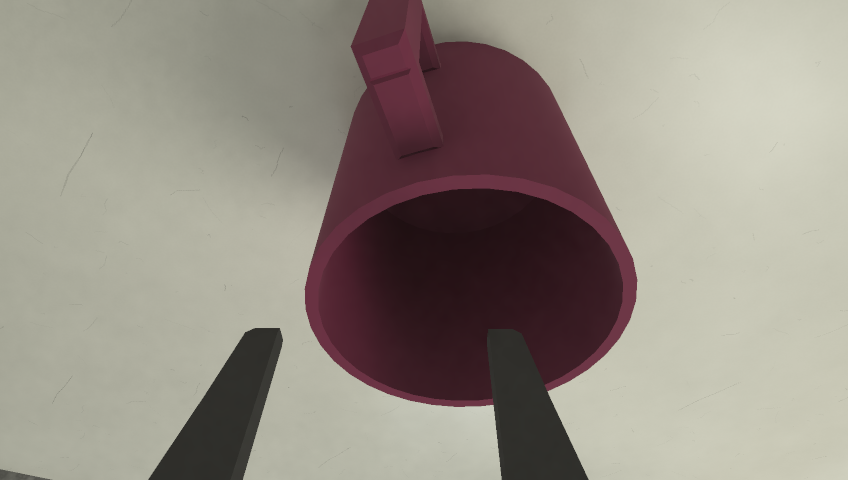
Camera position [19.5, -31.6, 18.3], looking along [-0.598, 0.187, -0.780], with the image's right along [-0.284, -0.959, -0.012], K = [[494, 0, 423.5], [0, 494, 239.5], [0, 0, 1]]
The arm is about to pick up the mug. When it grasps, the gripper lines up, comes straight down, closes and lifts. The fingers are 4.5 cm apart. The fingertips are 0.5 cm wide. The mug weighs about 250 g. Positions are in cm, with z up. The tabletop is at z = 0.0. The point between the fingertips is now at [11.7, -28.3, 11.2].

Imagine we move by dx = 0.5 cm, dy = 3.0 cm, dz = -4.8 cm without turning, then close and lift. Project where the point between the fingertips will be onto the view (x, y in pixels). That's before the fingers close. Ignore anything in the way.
[296, 216]

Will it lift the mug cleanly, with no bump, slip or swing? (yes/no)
yes

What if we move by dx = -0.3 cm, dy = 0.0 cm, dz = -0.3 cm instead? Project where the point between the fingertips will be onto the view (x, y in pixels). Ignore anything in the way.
[390, 333]

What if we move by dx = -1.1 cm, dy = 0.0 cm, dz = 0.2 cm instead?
[399, 373]

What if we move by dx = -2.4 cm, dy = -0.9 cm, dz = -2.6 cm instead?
[449, 312]
